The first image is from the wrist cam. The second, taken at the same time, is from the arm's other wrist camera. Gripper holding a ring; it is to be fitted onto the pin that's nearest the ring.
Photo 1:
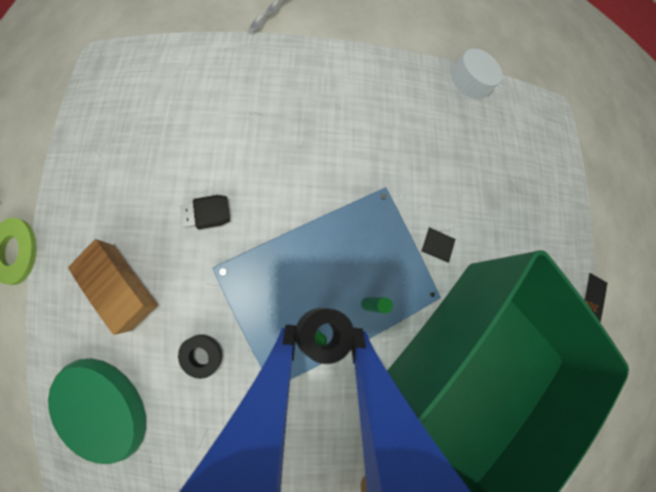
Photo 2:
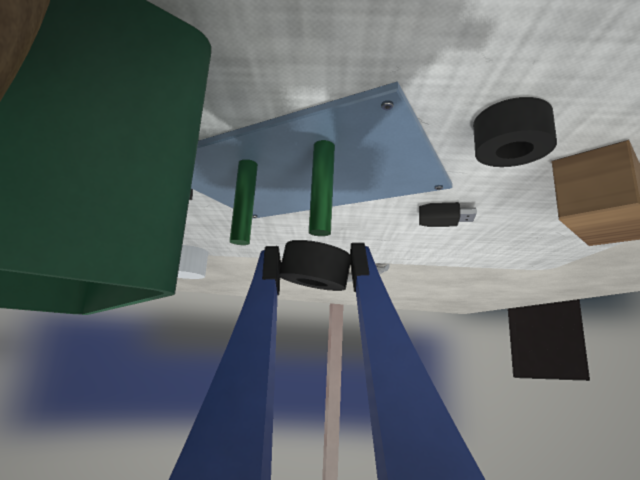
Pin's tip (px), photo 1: (318, 340)
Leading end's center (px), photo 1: (320, 333)
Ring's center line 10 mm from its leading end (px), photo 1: (326, 336)
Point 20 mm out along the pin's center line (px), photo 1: (323, 346)
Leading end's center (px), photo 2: (318, 250)
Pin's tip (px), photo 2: (319, 233)
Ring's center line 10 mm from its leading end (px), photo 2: (313, 275)
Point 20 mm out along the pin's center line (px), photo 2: (317, 284)
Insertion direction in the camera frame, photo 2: [0.05, -0.96, 0.27]
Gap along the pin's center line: 6 mm
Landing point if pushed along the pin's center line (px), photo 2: (319, 236)
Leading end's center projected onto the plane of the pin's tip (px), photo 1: (319, 332)
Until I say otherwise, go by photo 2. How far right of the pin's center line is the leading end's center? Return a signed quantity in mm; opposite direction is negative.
0
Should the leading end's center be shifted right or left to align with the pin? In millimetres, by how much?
0 mm
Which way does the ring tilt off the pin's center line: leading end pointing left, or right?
Right
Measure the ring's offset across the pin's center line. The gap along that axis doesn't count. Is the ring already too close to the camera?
No
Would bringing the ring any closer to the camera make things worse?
No
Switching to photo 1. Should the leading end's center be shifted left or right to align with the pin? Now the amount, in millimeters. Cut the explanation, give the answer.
0 mm
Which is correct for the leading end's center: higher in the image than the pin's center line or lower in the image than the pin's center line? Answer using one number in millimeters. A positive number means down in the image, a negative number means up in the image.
-4
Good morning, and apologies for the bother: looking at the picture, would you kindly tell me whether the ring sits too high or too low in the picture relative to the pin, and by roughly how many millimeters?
Too high, by 4 mm
